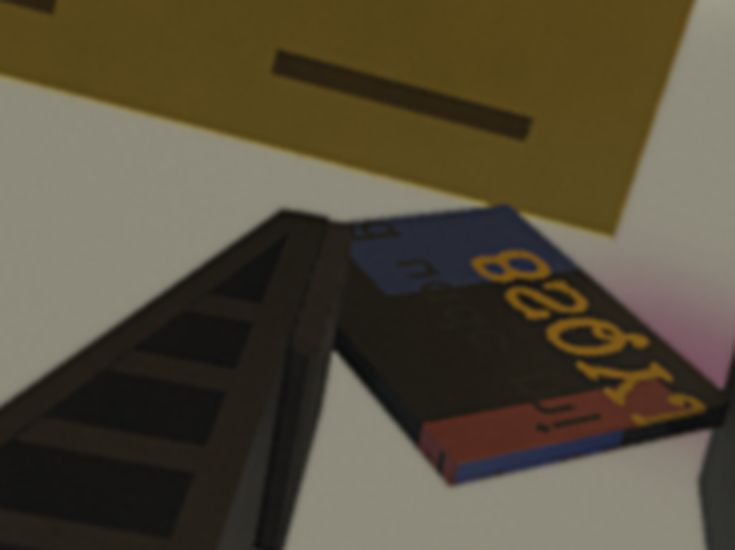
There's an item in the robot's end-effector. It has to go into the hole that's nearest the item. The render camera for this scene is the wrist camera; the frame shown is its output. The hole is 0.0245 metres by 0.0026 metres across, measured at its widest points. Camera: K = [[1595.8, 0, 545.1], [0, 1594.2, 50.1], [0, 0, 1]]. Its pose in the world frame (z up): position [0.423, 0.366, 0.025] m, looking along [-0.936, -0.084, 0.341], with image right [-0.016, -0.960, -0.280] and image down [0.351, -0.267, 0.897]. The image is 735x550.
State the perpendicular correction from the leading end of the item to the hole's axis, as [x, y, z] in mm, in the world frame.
[0.0, 1.2, -4.6]

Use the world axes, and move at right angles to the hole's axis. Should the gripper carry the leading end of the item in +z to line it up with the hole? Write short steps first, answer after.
Move right ≈ -1.0 mm, along [-0.01, -1.00, -0.05]
Move away from the camera ≈ -4.7 mm, along [0.00, -0.05, 1.00]
z: -1.0 × -0.05 + -4.7 × 1.0 = -4.6 mm
Answer: No

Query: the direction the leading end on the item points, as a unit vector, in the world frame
[-0.83, 0.56, 0.06]

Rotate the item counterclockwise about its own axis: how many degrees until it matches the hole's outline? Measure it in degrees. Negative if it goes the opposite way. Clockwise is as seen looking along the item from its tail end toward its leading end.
-5

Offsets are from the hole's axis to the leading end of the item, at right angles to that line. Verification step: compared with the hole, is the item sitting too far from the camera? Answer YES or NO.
YES

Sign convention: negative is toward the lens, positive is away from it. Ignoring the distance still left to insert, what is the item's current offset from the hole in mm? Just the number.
4.7

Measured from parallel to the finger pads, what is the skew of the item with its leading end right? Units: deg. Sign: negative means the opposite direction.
-34

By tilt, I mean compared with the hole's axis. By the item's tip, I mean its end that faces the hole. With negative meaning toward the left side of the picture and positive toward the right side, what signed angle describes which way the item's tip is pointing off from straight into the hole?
-34°

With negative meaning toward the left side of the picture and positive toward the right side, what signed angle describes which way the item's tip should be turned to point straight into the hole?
+34°

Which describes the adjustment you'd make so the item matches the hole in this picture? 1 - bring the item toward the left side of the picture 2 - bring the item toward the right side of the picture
1

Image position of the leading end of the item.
(385, 226)

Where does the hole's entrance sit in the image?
(403, 96)

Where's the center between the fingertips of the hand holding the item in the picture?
(531, 354)

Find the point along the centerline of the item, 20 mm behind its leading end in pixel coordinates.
(510, 351)

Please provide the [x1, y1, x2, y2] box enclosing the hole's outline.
[270, 48, 534, 142]

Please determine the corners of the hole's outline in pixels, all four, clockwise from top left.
(276, 48), (534, 118), (526, 142), (270, 73)

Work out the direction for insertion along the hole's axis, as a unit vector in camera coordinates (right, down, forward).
[0.01, -0.35, 0.94]

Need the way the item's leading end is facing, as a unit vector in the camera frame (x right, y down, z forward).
[-0.54, -0.38, 0.75]

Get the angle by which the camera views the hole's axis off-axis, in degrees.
23

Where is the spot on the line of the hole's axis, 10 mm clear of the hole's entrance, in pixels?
(392, 140)

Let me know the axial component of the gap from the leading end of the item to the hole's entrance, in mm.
16.9

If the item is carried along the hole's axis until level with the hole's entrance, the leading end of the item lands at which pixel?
(403, 143)

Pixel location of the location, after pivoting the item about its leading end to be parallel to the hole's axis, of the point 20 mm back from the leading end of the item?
(357, 353)
